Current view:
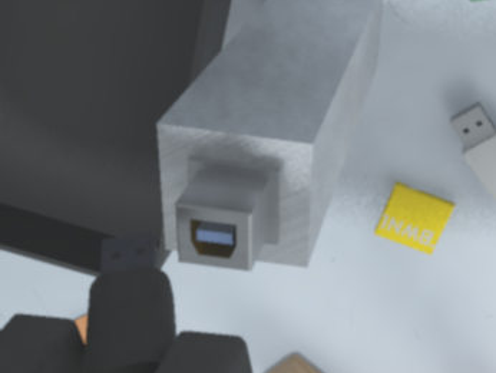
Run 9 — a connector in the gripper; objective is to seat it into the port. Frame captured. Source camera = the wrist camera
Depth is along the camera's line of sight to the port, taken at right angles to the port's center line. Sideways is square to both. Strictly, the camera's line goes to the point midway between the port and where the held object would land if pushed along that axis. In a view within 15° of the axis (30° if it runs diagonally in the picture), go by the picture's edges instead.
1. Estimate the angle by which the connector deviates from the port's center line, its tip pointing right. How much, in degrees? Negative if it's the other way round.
-18
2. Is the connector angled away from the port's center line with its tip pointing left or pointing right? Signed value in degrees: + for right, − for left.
-18
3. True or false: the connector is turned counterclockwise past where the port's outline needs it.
True
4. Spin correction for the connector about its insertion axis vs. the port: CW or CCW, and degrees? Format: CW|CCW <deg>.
CW 7
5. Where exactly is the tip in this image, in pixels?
(132, 252)
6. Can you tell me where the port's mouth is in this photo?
(213, 239)
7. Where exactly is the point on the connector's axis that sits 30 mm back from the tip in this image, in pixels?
(132, 370)
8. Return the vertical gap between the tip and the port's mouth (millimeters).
8.4 mm
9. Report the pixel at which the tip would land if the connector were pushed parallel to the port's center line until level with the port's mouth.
(150, 226)
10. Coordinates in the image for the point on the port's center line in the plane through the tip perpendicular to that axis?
(198, 265)
